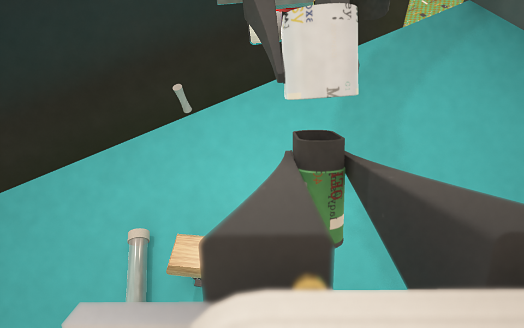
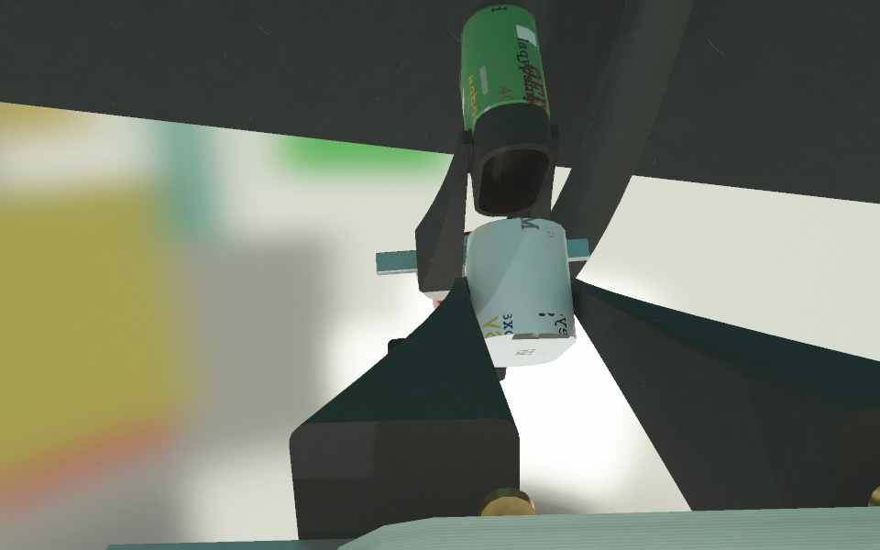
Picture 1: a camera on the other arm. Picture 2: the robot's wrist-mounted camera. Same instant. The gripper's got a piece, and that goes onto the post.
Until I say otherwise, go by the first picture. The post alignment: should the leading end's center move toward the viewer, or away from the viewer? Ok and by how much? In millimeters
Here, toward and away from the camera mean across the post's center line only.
away, 11 mm
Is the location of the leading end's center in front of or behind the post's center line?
in front
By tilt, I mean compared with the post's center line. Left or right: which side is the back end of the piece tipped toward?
Left
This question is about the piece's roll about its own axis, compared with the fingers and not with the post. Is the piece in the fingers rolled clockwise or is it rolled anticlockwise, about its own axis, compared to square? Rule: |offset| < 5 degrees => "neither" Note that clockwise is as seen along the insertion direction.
neither
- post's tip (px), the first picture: [316, 134]
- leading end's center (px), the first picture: [317, 97]
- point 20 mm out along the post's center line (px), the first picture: [316, 93]
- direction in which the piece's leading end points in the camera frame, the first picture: [0.07, 0.98, 0.21]
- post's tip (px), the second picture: [511, 185]
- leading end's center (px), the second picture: [510, 252]
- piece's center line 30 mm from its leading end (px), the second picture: [517, 345]
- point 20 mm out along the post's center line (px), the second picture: [519, 244]
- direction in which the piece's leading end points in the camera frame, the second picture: [-0.02, -0.95, 0.32]
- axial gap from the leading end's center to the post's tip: 18 mm
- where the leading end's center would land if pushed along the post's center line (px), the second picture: [504, 200]
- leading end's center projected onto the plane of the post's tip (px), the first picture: [317, 137]
